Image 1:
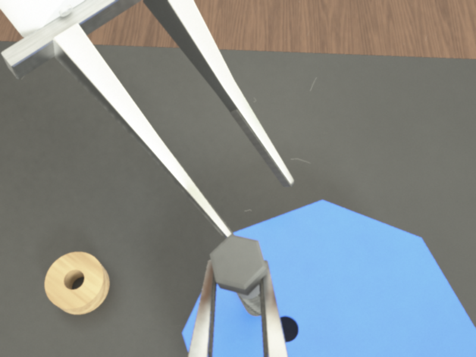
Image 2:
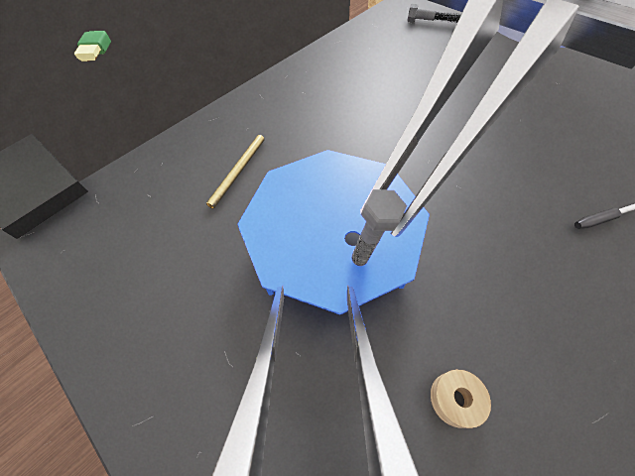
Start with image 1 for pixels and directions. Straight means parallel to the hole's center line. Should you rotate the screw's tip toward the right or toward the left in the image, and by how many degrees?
Toward the left, 7.5°
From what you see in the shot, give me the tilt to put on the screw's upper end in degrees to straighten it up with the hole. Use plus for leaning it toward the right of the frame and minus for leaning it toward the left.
7.5°
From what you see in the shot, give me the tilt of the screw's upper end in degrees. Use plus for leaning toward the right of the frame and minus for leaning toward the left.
-7.5°
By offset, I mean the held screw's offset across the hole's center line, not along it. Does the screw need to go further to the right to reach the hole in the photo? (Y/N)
Y
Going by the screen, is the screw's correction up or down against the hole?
The correction is down on the screen.
